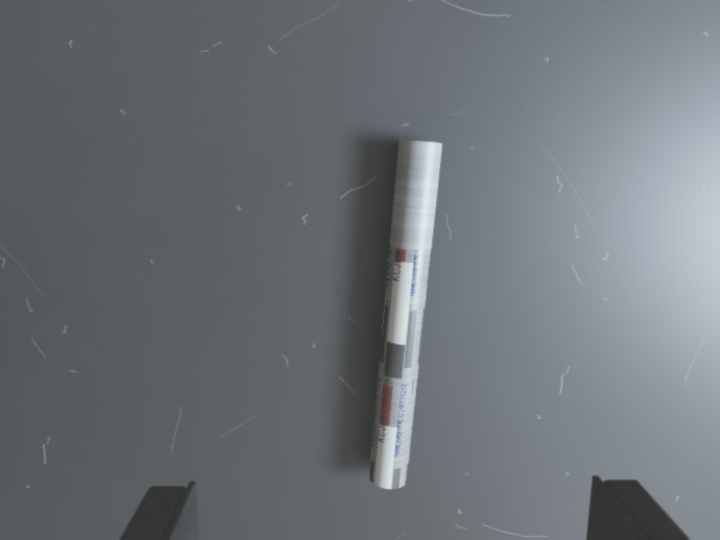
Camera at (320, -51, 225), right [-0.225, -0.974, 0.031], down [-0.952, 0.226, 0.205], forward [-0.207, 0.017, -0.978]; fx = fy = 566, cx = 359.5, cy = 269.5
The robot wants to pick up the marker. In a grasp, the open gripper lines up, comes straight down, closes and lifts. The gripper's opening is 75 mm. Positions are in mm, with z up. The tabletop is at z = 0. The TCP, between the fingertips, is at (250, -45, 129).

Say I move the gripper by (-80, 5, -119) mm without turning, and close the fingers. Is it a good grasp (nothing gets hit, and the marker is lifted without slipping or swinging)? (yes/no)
no

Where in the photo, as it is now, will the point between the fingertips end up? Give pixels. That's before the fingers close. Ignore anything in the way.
(398, 504)

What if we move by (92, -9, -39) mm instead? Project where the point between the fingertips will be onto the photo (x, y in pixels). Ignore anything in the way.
(330, 46)

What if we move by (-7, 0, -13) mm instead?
(396, 507)
